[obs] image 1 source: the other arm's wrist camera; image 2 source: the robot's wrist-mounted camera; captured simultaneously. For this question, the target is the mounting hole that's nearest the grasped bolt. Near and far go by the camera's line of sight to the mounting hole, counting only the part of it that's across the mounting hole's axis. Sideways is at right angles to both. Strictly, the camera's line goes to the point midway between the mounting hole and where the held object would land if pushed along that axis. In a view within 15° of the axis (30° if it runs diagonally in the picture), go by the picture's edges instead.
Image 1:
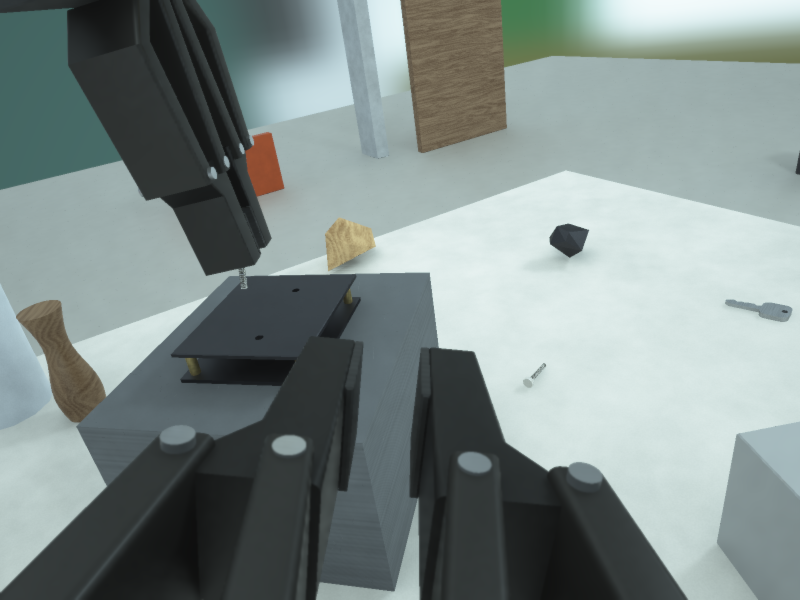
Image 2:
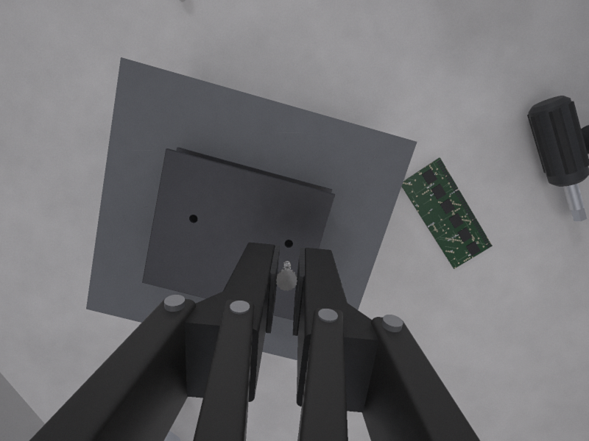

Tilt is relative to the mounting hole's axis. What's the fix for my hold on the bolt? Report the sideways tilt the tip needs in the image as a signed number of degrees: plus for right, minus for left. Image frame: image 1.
7°
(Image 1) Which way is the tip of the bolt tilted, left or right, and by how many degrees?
Left, 7 degrees
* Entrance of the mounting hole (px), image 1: (259, 337)
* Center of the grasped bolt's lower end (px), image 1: (244, 287)
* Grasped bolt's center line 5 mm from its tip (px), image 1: (242, 278)
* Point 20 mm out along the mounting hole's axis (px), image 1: (248, 300)
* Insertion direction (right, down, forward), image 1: [0.13, 0.87, 0.47]
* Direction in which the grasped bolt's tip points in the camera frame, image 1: [-0.01, 0.87, 0.49]
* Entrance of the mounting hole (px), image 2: (288, 243)
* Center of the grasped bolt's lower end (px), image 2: (287, 264)
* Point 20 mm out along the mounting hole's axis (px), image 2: (287, 258)
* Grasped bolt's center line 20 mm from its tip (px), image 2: (286, 277)
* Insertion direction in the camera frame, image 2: [0.01, -0.24, 0.97]
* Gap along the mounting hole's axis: 27 mm
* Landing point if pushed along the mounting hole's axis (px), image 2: (288, 244)
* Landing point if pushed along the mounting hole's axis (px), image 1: (258, 337)
